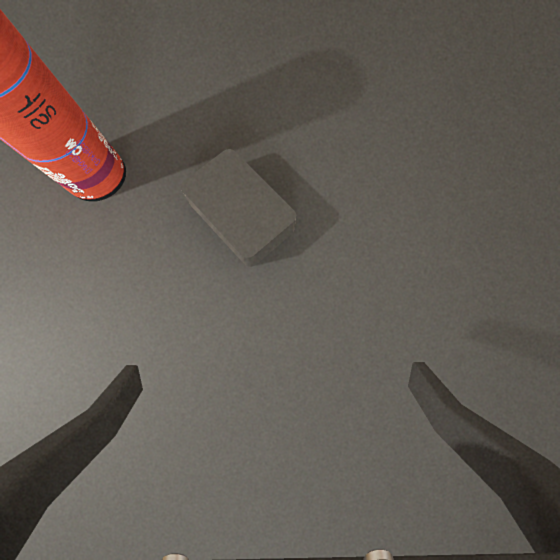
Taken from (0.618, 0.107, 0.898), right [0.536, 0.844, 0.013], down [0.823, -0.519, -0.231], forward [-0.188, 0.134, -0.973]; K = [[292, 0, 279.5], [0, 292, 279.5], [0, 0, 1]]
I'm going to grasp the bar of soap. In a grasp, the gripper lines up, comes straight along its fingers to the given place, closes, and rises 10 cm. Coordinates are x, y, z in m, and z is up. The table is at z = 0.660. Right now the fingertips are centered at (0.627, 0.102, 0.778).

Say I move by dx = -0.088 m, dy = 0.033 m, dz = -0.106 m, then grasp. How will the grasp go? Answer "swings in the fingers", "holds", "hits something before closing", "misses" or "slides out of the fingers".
slides out of the fingers

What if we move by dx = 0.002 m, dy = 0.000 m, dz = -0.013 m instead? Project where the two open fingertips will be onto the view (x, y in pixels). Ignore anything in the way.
(155, 378) and (398, 375)

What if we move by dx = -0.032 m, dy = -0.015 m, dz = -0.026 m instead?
(107, 332) and (323, 330)

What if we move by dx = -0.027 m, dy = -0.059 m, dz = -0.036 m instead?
(42, 389) and (253, 386)

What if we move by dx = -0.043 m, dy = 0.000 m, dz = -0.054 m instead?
(149, 306) and (326, 305)
